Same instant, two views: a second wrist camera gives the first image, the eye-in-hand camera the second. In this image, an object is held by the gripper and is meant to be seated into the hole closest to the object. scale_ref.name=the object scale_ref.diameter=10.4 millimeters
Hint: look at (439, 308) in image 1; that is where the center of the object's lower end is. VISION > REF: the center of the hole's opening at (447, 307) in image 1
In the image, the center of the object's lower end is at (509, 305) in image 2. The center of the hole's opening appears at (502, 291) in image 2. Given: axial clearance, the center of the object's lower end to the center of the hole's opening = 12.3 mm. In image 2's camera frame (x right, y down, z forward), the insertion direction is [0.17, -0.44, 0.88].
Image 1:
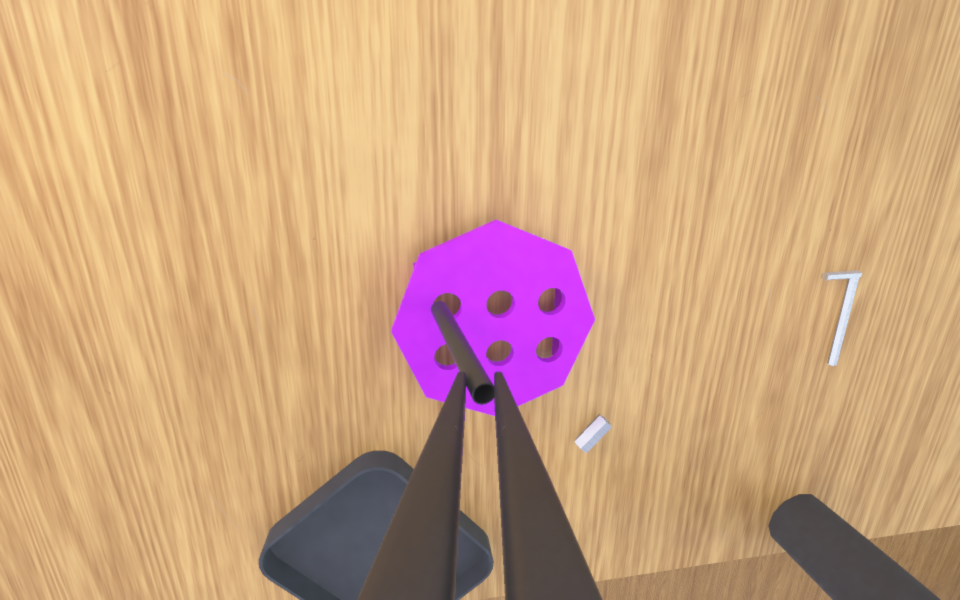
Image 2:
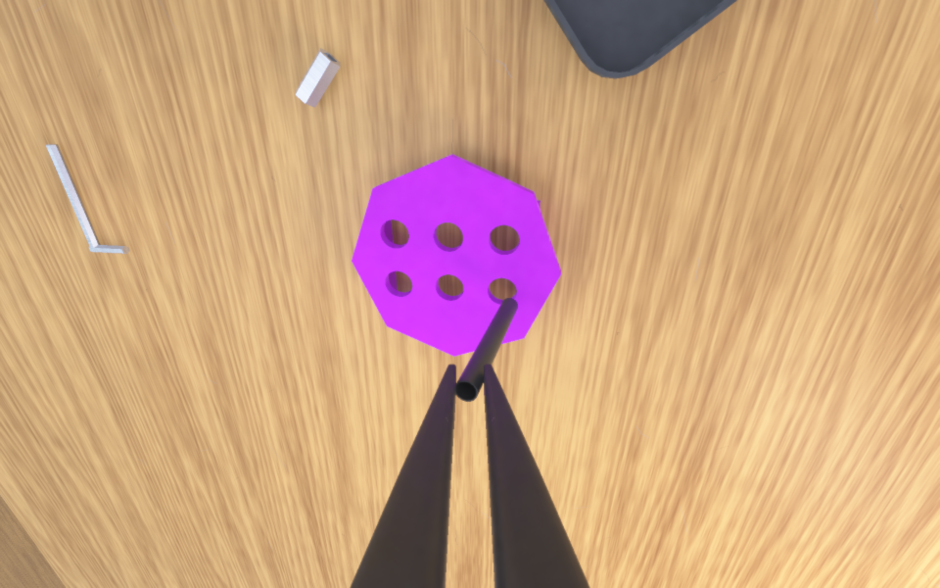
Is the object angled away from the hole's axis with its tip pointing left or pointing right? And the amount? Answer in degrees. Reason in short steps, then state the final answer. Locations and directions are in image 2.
Tip at (509, 305)
50 mm back along its center line: (490, 342)
If it were straight, that would be at (501, 350)
The difference has a component of 12.3 px left
At about 1.95 px/mm, that's 12.3 / 1.95 = 6.3 mm
Its tail end leans asin(6.3 / 50) = 7° that way, so its tip points right
Final answer: right, 7 degrees
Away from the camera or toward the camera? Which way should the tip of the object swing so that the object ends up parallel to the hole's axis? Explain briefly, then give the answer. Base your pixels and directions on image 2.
If it were straight, the object would be seen about 28° from end-on
It's seen about 26° from end-on
Its tail end leans 28 - 26 = 2° toward the camera, so its tip points away from the camera
Final answer: toward
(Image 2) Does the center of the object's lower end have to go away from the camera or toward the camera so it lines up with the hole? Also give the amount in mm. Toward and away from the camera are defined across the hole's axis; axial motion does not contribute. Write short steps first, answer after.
Image 2: tip at (509, 305), hole at (502, 291)
Image 1: tip at (439, 308), hole at (447, 307)
Let g be the gap along the axis, d the offset away from image 2's camera, and s the offset to the right in image 2
s ≈ 6.5 mm
In image 2 it looks 7.4 mm out along the axis: 0.44 g + 0.9 d - 0.02 s = 7.4
In image 1 it looks -0.4 mm out along the axis: 0.32 g - 0.87 d - 0.37 s = -0.4
Solving: g = 12.5 mm, d = 2.3 mm
Final answer: toward, 2.3 mm
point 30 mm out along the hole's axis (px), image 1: (452, 323)
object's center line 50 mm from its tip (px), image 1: (458, 345)
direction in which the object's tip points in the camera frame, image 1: [-0.28, -0.35, 0.89]
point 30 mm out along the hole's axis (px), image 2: (497, 313)
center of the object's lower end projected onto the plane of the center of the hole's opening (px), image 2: (511, 296)
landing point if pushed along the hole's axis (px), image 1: (437, 302)
